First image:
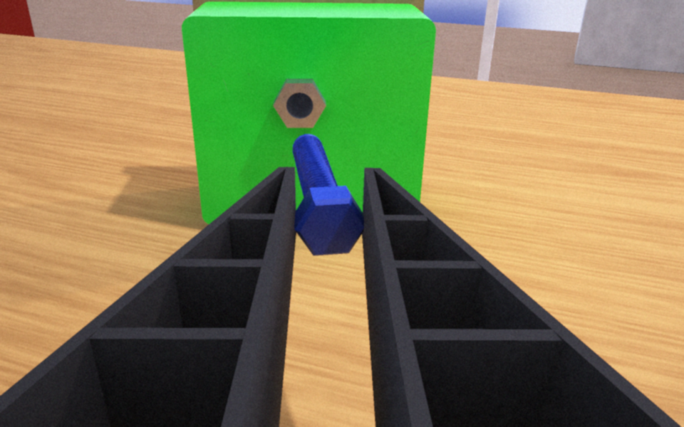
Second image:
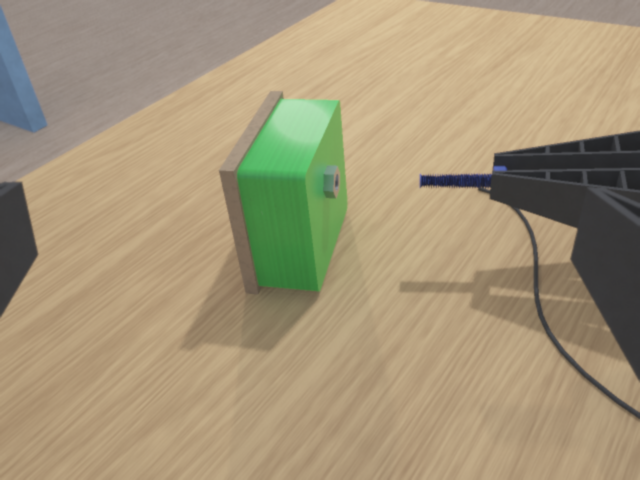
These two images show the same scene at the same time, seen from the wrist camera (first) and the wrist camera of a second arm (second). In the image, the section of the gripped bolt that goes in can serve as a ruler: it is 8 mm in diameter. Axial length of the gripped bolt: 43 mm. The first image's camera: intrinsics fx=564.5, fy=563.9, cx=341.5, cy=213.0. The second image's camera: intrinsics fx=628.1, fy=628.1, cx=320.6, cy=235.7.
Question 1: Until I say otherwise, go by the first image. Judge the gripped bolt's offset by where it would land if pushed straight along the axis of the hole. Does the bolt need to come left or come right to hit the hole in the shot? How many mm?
Left, 2 mm

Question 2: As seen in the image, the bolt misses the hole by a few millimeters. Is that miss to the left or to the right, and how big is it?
To the right, 2 mm

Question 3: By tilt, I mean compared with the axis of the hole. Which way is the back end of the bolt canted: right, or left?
It's canted right.

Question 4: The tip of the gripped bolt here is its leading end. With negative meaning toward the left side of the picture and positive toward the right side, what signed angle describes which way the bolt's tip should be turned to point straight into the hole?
+6°

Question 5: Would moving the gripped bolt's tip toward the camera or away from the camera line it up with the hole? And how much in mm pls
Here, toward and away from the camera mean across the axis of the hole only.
Away, 2 mm

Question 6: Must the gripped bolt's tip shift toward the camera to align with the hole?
No

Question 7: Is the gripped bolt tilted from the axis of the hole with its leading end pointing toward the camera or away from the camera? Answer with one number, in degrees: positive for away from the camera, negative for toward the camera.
0

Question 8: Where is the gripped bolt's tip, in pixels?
(307, 147)

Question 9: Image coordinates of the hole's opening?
(299, 105)

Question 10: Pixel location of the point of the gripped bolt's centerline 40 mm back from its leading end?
(330, 222)

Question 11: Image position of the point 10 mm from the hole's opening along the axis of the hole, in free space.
(299, 115)

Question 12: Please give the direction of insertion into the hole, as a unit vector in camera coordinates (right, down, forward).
[-0.06, -0.47, 0.88]

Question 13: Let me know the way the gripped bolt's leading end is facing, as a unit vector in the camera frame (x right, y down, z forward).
[-0.17, -0.47, 0.87]

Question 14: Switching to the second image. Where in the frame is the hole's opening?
(336, 182)

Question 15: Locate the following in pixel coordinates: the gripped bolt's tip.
(419, 180)

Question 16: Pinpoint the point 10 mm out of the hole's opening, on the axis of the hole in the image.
(355, 183)

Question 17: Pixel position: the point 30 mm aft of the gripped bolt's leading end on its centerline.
(480, 180)

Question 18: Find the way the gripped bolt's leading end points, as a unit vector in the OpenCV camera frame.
[-0.99, -0.01, 0.14]

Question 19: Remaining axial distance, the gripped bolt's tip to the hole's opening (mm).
43 mm

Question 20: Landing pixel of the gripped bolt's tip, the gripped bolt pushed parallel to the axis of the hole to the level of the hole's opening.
(337, 176)

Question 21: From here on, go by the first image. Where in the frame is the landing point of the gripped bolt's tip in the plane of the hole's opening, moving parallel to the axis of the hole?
(306, 100)
